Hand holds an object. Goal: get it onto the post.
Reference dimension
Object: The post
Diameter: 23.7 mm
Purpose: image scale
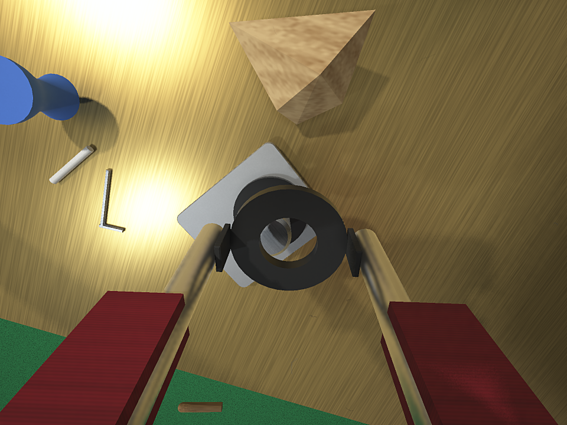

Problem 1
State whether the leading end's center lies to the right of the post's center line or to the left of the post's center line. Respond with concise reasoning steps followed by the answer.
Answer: Leading end at x=288, y=237, post at x=268, y=237
Gap along the axis ≈ 23.1 mm
Pushed straight on, it lands at x=287, y=220
Its miss has a component of 18.1 px to the right
Scale that way ≈ 1.96 px/mm
Offset = 18.1 / 1.96 = 9.2 mm
Final answer: right
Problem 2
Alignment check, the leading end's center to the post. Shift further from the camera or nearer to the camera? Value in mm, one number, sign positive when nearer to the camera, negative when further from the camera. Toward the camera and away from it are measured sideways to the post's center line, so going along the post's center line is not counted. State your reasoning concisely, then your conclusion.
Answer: Leading end at x=288, y=237, post at x=268, y=237
Gap along the axis ≈ 23.1 mm
Pushed straight on, it lands at x=287, y=220
Its miss has a component of 17.0 px nearer to the camera
Scale that way ≈ 1.84 px/mm
Offset = 17.0 / 1.84 = 9.2 mm
Final answer: -9.2
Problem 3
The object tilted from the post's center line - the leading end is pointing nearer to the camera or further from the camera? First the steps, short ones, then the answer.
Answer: Leading end at x=288, y=237
10 mm back along its center line: x=288, y=250
If it were straight, that would be at x=289, y=247
The difference has a component of 3.2 px further from the camera
At about 2.32 px/mm, that's 3.2 / 2.32 = 1.4 mm
Its rear end leans asin(1.4 / 10) = 8° that way, so its leading end points nearer to the camera
Final answer: nearer
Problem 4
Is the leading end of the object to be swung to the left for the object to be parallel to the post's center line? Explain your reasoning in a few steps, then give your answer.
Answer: Leading end at x=288, y=237
10 mm back along its center line: x=288, y=250
If it were straight, that would be at x=289, y=247
The difference has a component of 1.2 px to the left
At about 2.52 px/mm, that's 1.2 / 2.52 = 0.5 mm
Its rear end leans asin(0.5 / 10) = 3° that way, so its leading end points to the right
Final answer: yes
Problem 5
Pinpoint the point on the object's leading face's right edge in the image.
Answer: x=344, y=239
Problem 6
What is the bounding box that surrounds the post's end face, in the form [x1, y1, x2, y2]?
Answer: [249, 219, 287, 254]
